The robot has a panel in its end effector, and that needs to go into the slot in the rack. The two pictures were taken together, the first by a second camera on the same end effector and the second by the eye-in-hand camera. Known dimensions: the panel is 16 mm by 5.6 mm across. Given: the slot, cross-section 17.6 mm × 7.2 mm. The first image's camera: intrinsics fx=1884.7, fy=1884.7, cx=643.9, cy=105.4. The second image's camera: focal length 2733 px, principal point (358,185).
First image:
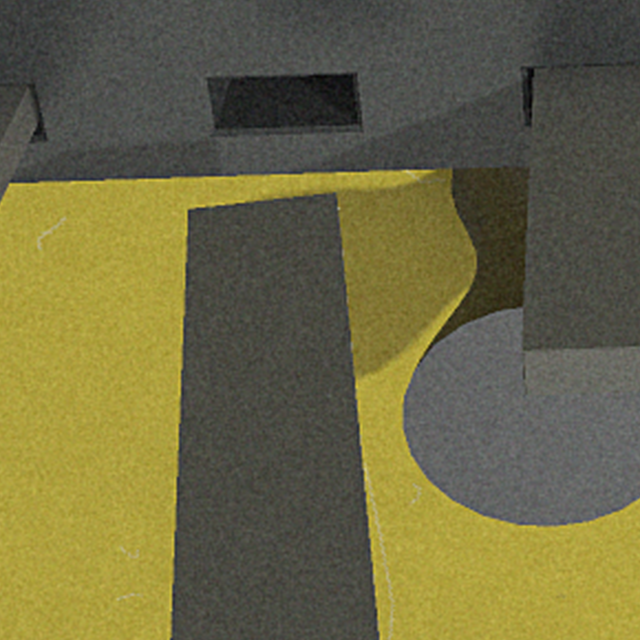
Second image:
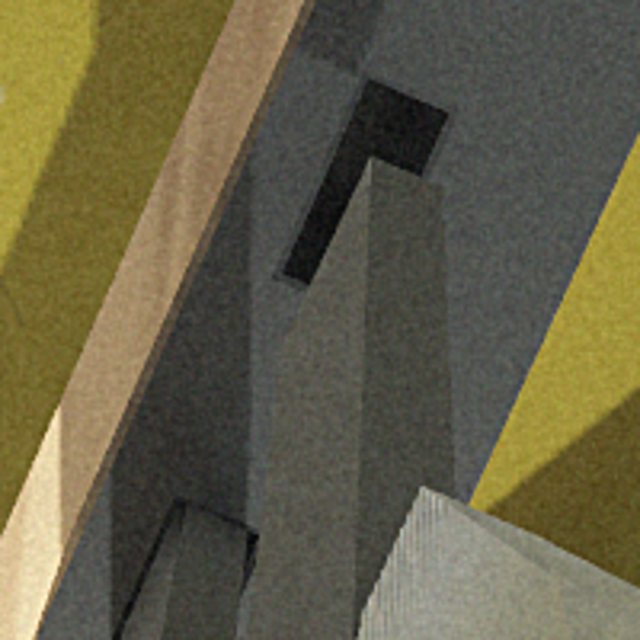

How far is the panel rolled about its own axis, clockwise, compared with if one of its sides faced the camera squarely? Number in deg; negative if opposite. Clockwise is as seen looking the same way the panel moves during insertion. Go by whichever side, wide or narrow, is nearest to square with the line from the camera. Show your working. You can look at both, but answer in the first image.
Across its tip, its midline runs from (191,229) to (338,212)
Square to the camera, that would run from (191,224) to (339,218)
So it's rolled about 5° counterclockwise
Answer: -5
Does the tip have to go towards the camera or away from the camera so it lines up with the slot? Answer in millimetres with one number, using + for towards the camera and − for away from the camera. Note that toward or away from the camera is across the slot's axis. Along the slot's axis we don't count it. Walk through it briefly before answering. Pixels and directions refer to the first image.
Tip at (265,221), slot at (282,104)
Gap along the axis ≈ 25.3 mm
Pushed straight in, it lands at (295,104)
Its miss has a component of 3.9 px towards the camera
Scale that way ≈ 6.99 px/mm
Offset = 3.9 / 6.99 = 0.6 mm
Answer: -0.6
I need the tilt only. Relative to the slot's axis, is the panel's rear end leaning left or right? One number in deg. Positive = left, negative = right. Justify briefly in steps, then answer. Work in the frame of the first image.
Tip at (265,221)
50 mm back along its center line: (274,516)
If it were straight, that would be at (183,543)
The difference has a component of 80.4 px right
At about 11.61 px/mm, that's 80.4 / 11.61 = 6.9 mm
Its rear end leans asin(6.9 / 50) = 8° that way, so its tip points left
Answer: -8
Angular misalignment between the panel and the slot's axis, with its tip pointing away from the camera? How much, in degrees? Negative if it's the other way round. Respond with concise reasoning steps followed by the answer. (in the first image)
Tip at (265,221)
50 mm back along its center line: (274,516)
If it were straight, that would be at (183,543)
The difference has a component of 40.0 px towards the camera
At about 8.51 px/mm, that's 40.0 / 8.51 = 4.7 mm
Its rear end leans asin(4.7 / 50) = 5° that way, so its tip points away from the camera
Answer: 5
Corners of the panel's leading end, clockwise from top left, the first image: (188,207), (336,191), (341,234), (194,251)
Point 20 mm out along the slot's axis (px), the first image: (258,195)
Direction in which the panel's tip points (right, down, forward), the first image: [-0.19, -0.46, 0.87]
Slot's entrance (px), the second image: (365,194)
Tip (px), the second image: (361,266)
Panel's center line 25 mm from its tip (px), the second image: (355,397)
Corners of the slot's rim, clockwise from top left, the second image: (368,78), (449,114), (362,309), (281,274)
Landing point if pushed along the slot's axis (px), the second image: (357,212)
